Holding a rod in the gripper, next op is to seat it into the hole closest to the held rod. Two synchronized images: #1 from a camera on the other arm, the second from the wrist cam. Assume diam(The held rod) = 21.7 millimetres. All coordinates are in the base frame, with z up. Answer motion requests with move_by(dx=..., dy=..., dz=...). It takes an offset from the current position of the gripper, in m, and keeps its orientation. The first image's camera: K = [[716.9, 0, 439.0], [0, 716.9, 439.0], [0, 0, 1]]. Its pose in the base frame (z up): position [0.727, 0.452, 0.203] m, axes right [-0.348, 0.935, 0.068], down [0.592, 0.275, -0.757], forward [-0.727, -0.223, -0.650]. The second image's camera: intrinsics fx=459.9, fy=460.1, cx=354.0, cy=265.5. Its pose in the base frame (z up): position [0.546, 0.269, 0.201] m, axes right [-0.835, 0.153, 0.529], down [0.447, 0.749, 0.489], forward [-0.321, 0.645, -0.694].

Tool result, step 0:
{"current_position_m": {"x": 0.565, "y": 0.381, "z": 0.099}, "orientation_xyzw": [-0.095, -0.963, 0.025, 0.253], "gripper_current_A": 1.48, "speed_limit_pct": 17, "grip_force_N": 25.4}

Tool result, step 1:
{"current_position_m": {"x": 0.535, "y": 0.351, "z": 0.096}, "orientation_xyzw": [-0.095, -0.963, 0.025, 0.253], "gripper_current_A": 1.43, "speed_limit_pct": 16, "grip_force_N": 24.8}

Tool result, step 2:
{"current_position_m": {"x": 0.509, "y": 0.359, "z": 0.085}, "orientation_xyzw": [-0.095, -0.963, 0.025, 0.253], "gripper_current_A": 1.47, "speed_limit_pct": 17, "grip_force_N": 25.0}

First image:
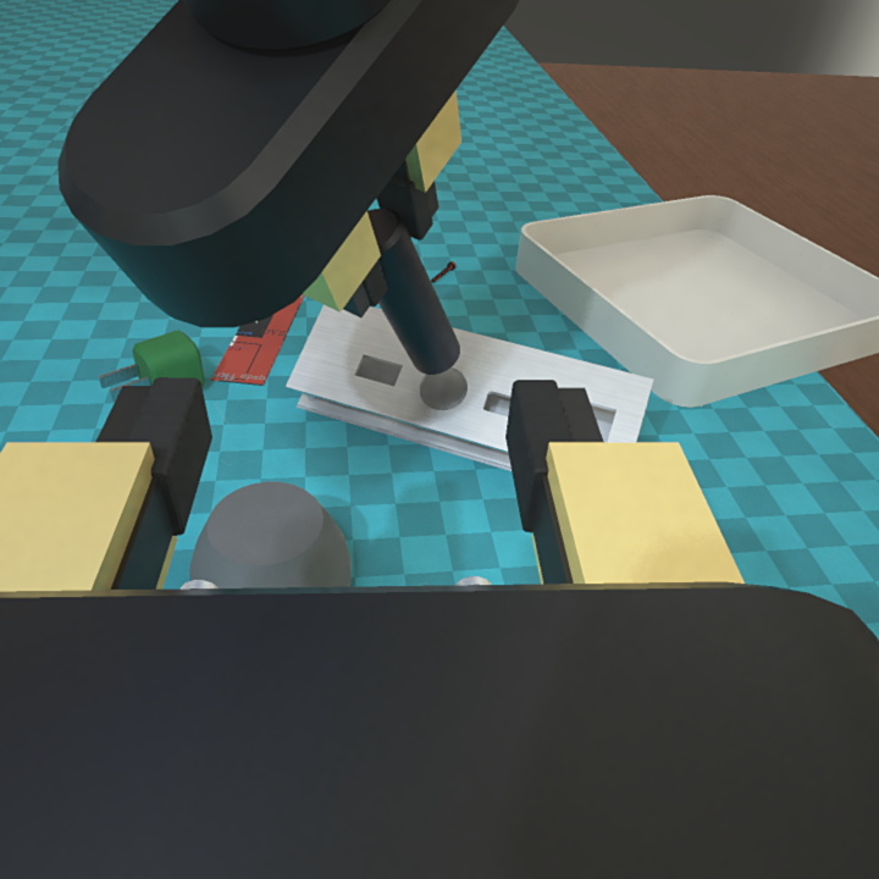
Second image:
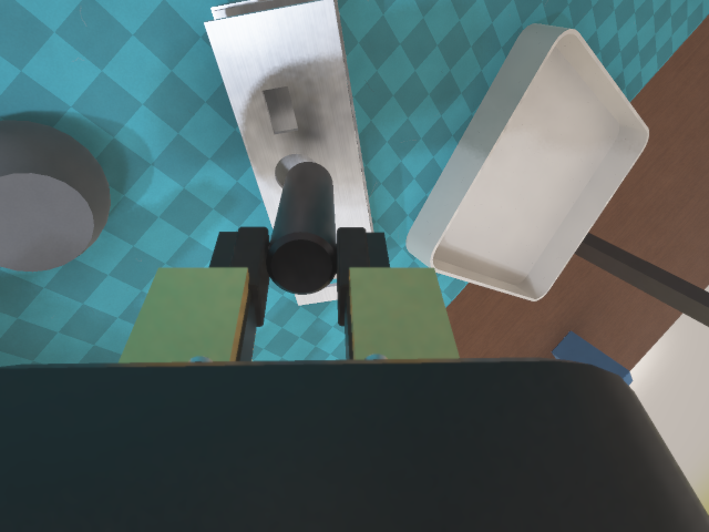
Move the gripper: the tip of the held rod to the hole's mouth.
move_by(dx=-0.002, dy=0.003, dz=-0.018)
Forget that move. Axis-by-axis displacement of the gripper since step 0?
{"x": -0.056, "y": -0.022, "z": -0.014}
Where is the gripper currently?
{"x": 0.509, "y": 0.359, "z": 0.085}
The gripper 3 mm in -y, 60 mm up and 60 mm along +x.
move_by(dx=0.060, dy=-0.003, dz=0.060)
